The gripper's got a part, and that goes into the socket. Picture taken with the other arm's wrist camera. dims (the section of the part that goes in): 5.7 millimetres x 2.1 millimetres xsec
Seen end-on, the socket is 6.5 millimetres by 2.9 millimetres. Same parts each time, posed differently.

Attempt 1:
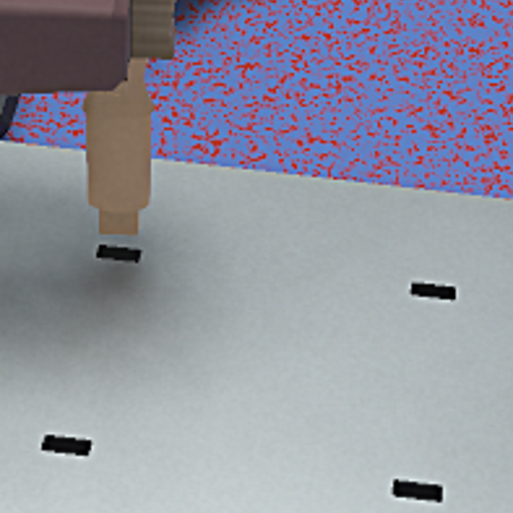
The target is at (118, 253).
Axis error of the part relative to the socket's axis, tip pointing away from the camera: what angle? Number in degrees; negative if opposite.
-7

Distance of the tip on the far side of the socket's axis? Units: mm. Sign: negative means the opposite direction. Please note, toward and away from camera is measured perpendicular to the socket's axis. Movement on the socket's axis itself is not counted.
1.3

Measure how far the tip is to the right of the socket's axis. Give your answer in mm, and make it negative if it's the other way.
0.1
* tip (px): (119, 230)
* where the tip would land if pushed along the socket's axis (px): (119, 247)
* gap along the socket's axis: 3.4 mm

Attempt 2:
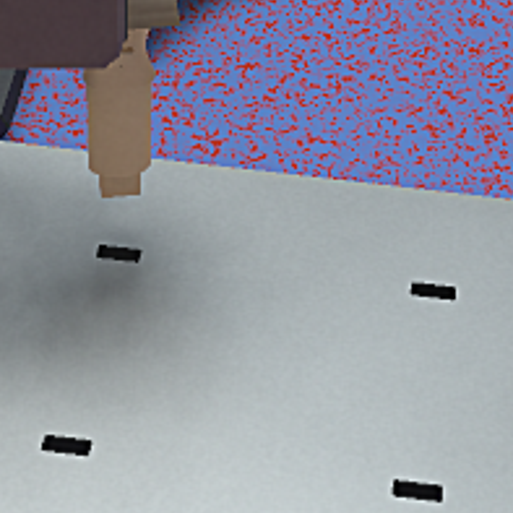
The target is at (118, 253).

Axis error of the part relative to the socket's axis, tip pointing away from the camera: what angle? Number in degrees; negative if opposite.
-1

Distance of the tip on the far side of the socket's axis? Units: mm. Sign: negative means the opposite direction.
4.3

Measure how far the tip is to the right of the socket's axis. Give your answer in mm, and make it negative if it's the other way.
0.3
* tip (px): (120, 192)
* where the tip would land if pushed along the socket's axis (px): (120, 234)
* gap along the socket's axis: 8.2 mm

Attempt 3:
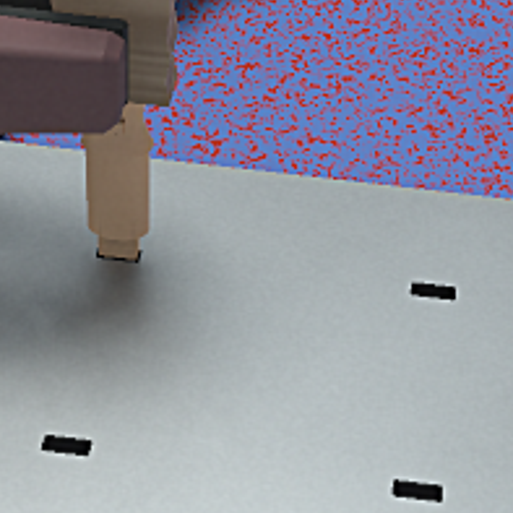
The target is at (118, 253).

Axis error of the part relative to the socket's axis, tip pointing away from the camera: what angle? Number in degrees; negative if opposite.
0

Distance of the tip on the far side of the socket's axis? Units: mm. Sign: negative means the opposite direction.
0.0

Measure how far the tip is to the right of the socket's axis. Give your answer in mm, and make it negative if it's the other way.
0.0
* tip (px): (118, 252)
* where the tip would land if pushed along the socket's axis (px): (118, 253)
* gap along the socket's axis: 0.1 mm

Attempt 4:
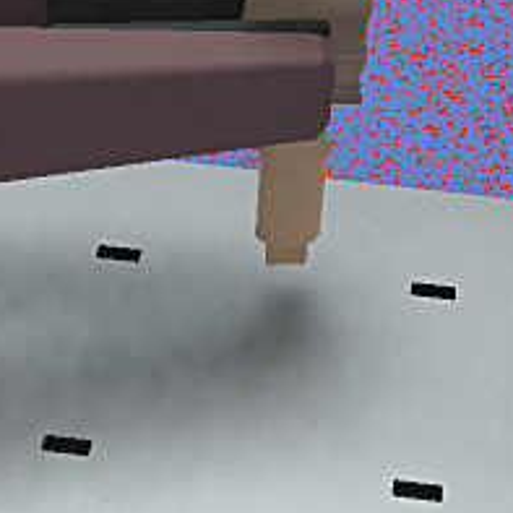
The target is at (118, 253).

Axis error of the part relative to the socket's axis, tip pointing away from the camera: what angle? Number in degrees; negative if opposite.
0

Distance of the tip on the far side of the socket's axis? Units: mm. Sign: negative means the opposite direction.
-5.6

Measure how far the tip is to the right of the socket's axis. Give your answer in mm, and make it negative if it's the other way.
24.2
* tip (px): (285, 259)
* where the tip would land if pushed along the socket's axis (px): (283, 285)
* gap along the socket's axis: 5.0 mm

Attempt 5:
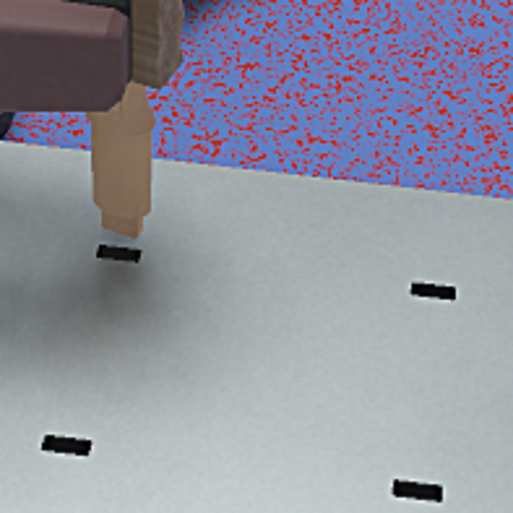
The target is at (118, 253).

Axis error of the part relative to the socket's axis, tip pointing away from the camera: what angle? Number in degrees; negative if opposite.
0

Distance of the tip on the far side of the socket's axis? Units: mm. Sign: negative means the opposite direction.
2.6

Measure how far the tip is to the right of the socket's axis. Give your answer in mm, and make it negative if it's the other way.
0.5
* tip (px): (122, 229)
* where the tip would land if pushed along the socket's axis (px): (122, 241)
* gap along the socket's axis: 2.4 mm

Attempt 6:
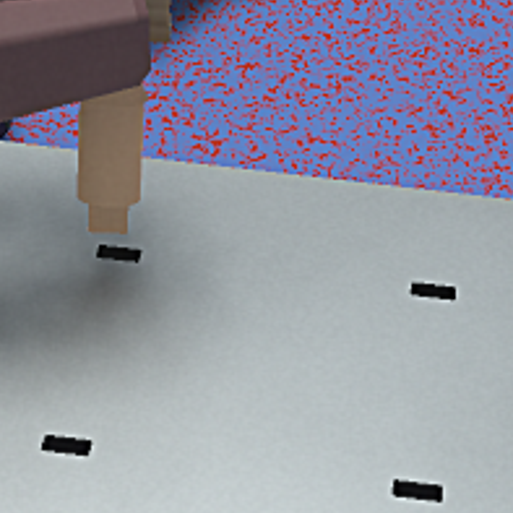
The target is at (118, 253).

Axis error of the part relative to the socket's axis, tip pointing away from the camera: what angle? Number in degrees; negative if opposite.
-14

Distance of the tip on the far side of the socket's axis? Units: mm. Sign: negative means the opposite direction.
0.1

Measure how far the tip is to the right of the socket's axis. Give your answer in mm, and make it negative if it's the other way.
-1.6
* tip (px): (107, 229)
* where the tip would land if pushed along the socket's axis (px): (108, 253)
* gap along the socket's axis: 4.6 mm

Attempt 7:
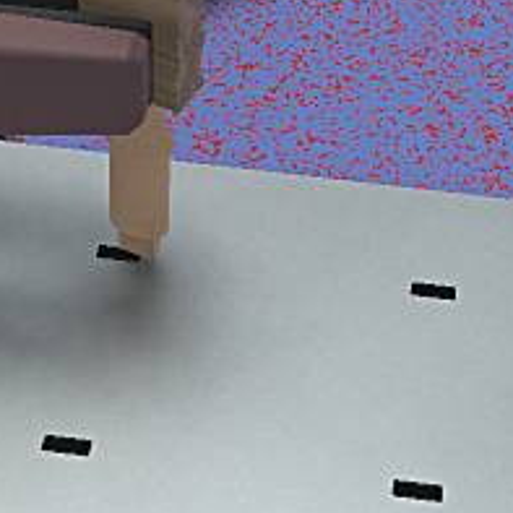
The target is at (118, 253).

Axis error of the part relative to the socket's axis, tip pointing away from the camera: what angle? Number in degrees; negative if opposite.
0

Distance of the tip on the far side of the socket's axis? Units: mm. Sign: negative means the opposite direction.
-0.6

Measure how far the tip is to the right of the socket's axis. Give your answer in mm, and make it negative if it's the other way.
3.0
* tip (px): (139, 249)
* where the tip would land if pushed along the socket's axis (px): (139, 256)
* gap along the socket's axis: 1.3 mm

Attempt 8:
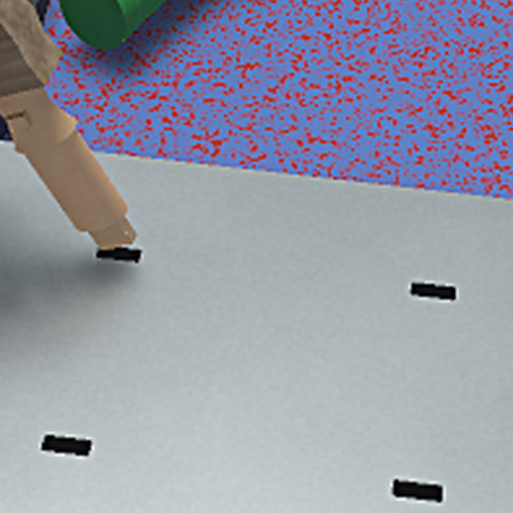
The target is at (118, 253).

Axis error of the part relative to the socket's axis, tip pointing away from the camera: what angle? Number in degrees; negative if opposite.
-7

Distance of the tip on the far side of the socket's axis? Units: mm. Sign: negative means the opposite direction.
-1.8

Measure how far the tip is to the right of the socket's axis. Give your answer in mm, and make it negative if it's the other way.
0.1
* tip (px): (119, 242)
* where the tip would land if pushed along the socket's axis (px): (119, 261)
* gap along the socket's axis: 3.8 mm
